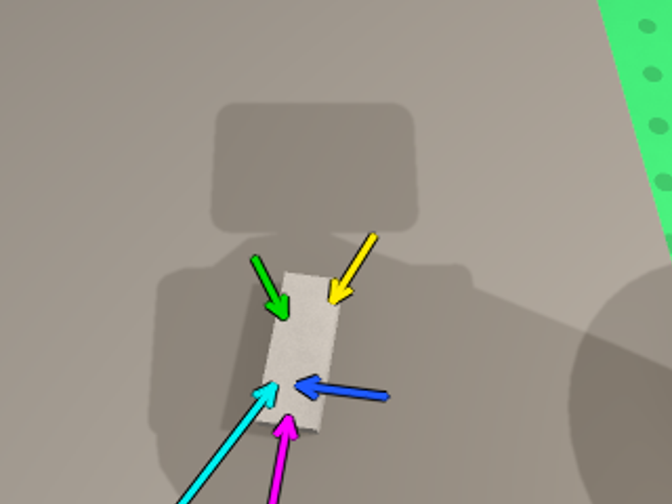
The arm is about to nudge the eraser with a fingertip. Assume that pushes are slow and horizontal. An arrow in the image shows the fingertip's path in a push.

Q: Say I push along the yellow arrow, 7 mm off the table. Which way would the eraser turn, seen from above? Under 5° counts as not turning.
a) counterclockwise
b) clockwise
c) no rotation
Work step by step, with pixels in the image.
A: The push goes from (373, 236) to (333, 300).
In the image, it goes mostly down.
The center of mass is at (301, 350).
The push's line passes through the center of mass.
Pushing down, through the center of mass, slides it with almost no turn.
Answer: c
